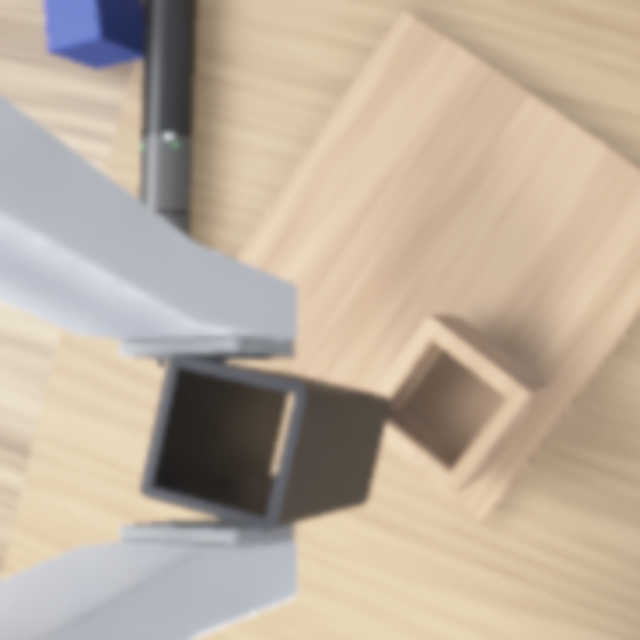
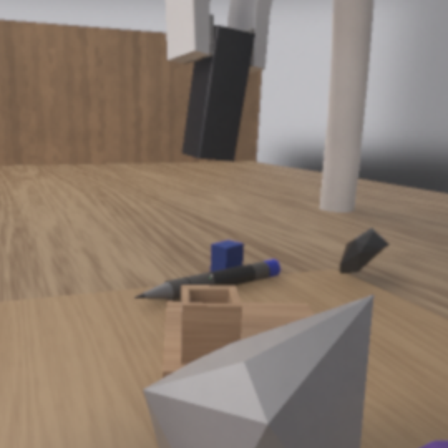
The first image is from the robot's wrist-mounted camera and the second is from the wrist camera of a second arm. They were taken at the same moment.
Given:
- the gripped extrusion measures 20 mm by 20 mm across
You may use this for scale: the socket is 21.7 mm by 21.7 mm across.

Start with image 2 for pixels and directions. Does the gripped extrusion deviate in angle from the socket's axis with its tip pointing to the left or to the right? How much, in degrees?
Left, 7°
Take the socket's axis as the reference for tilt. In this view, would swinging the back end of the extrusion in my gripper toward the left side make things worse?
No
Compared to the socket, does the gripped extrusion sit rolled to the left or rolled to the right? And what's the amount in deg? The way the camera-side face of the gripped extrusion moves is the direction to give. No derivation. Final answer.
Right, 24°
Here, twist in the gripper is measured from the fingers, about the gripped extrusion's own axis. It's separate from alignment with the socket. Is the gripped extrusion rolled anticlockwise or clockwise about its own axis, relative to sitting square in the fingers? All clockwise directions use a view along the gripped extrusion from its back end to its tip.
Clockwise
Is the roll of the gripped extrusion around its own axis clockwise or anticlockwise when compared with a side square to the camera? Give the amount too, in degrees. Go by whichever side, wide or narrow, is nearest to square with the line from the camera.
Anticlockwise, 28°
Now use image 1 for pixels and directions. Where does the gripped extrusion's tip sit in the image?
(326, 439)
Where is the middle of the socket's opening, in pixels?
(441, 405)
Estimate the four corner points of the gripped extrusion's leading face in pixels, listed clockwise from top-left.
(285, 371), (392, 396), (366, 507), (261, 480)
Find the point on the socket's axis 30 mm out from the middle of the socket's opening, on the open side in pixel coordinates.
(408, 415)
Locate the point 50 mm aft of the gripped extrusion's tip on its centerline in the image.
(236, 441)
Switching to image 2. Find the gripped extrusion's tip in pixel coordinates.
(207, 157)
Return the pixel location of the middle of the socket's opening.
(210, 295)
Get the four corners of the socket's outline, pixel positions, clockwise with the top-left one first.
(189, 288), (228, 288), (233, 303), (190, 302)
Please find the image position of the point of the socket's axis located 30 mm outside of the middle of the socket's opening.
(212, 239)
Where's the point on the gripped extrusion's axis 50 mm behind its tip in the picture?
(224, 46)
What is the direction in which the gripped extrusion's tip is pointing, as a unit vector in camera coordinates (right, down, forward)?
[-0.13, 0.95, 0.30]
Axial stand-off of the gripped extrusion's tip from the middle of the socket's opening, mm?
70.1 mm
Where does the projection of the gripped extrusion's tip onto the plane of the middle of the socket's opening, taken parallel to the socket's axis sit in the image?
(203, 293)
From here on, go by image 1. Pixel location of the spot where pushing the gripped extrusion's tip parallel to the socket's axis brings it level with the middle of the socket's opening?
(423, 410)
